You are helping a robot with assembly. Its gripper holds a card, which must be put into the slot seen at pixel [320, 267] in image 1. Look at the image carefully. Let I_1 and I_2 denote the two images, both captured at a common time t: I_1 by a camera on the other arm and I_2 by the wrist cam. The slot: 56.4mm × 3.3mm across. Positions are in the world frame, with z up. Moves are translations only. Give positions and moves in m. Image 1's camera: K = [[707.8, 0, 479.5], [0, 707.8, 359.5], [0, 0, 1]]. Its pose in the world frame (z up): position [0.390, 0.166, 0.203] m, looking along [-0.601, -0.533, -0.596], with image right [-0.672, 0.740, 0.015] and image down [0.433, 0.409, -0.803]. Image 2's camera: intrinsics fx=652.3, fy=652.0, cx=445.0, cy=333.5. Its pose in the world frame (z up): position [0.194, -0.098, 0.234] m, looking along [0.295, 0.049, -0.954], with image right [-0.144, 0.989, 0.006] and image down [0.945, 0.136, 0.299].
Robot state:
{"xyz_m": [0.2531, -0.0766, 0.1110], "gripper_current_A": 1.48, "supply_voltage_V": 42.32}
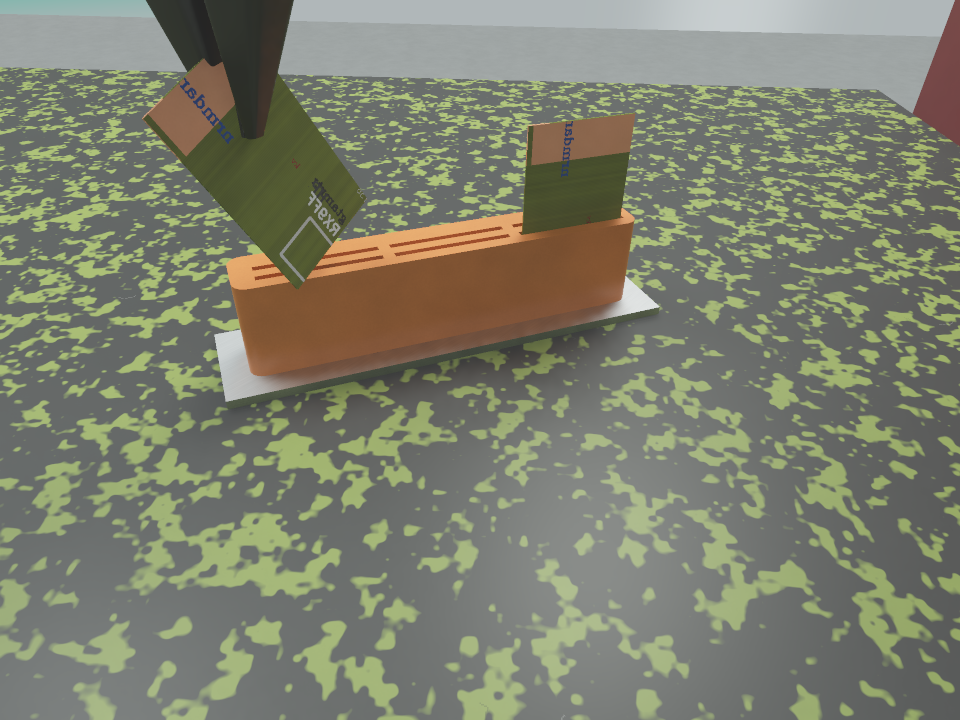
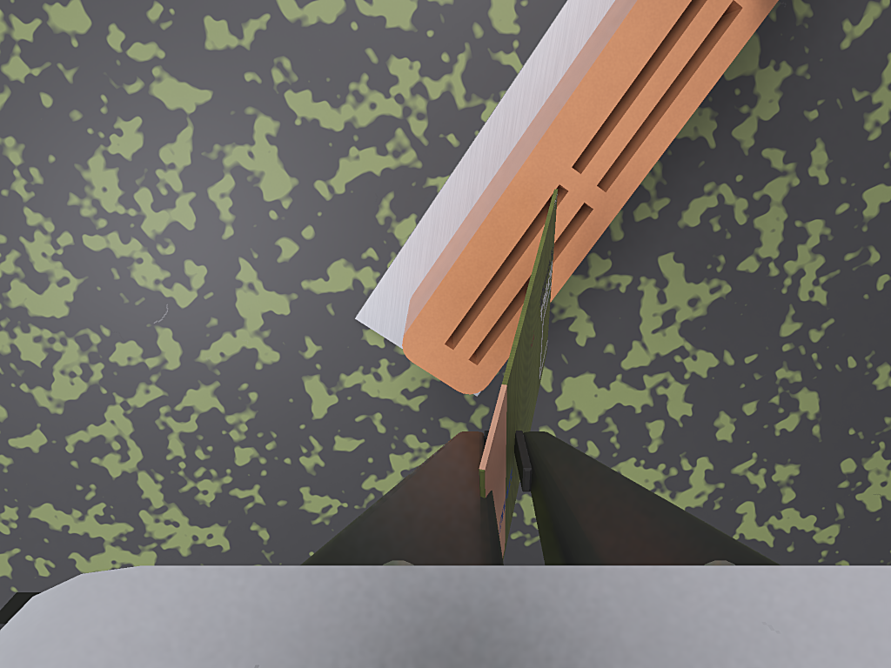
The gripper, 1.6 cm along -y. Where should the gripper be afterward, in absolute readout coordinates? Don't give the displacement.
[0.2531, -0.0926, 0.1110]
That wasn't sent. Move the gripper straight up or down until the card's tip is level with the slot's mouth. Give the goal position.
[0.2531, -0.0766, 0.0999]
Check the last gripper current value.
1.48 A
